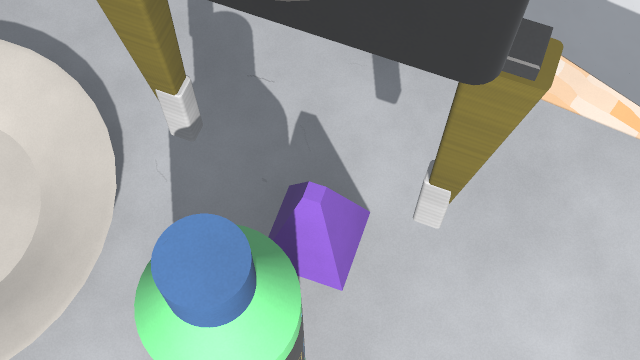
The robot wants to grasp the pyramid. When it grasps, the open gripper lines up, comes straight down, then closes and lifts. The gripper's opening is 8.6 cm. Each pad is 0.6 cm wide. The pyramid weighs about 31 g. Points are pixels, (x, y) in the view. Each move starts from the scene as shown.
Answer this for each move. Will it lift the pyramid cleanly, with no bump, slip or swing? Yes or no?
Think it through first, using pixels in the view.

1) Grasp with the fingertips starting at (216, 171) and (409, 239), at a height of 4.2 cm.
Way in: clear.
The fingers overlap it by 1.0 cm from their tips.
Width at the pads: 1.2 cm
Once gripped, the pads press on it about 20° from head-on.
Weight: about 31 g
Center of mass: (314, 224), 0.2 cm horizontally from the middle of where it's gripped
The pads can hold that.
Answer: Yes

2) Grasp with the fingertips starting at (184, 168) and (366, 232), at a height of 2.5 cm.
Way in: clear.
The fingers overlap it by 2.6 cm from their tips.
Width at the pads: 2.3 cm
Once gripped, the pads press on it about 20° from head-on.
Weight: about 31 g
Center of mass: (314, 224), 0.1 cm horizontally from the middle of where it's gripped
The pads can hold that.
Answer: Yes
